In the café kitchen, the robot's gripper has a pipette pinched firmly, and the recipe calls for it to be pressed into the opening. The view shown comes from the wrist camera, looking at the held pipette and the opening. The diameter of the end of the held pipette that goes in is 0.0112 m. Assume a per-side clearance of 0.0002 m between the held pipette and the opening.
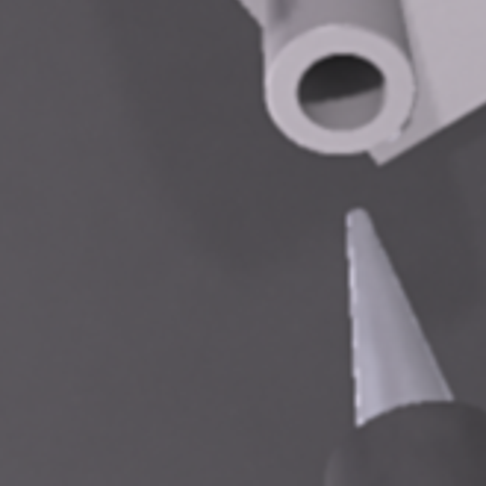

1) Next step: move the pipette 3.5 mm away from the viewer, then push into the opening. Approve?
Not yet. That move goes the wrong way. Swing the pipette's back end 4.5° to the left, pivoting on its tip. Shift the pipette 3.5 mm toward the viewer. Then slide it straight in.
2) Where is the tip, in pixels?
x=357, y=216
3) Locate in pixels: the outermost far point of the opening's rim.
x=347, y=131
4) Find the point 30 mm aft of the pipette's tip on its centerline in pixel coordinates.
x=403, y=400
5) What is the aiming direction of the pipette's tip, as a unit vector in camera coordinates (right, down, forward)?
[-0.23, -0.65, 0.73]
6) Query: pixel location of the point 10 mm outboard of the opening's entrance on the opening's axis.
x=347, y=136
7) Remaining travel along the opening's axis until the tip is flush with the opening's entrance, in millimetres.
21.4 mm
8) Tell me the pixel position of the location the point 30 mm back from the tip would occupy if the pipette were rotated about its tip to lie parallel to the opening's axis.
x=379, y=397
